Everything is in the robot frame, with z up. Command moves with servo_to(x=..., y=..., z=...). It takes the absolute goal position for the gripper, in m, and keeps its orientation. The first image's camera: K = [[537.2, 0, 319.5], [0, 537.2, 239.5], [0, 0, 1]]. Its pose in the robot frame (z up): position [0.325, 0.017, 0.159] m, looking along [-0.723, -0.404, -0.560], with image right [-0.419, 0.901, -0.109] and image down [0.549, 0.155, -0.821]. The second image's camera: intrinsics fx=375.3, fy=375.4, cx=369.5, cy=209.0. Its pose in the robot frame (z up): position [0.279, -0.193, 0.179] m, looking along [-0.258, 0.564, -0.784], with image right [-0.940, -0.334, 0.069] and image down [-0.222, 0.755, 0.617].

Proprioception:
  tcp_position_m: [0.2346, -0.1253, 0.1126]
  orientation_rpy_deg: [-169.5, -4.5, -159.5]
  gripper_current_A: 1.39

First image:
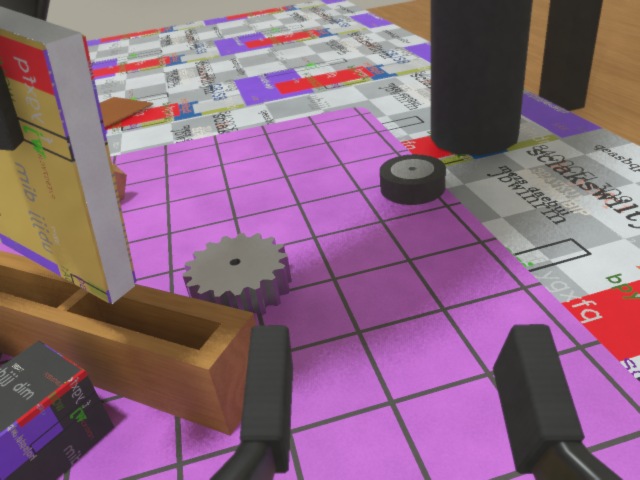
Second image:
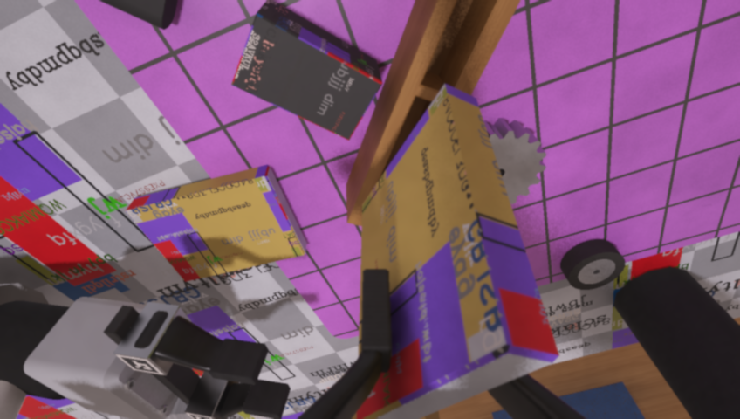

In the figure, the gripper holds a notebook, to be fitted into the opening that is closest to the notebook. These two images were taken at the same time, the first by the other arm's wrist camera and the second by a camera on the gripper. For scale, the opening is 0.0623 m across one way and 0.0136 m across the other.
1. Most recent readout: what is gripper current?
1.39 A
